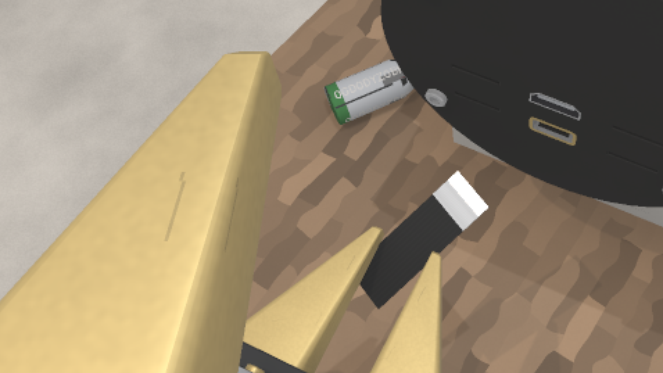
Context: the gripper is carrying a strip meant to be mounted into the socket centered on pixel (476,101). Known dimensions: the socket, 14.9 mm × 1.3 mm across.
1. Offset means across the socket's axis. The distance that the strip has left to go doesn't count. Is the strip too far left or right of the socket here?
right
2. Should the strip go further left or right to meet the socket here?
left
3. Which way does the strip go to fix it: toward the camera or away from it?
Toward the camera, 3.8 mm.
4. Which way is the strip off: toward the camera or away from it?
Away from the camera, 3.8 mm.
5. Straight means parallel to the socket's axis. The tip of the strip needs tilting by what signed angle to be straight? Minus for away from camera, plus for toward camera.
-29.9°
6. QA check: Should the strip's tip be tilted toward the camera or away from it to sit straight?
The tip should be tilted 29.9° away from the camera.
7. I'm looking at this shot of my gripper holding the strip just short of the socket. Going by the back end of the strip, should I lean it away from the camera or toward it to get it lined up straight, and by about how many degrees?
Toward the camera, 29.9°
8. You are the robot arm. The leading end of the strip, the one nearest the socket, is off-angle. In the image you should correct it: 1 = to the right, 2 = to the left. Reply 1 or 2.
2
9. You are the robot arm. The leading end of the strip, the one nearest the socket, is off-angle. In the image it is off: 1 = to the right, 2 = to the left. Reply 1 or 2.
1
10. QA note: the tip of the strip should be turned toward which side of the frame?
Left
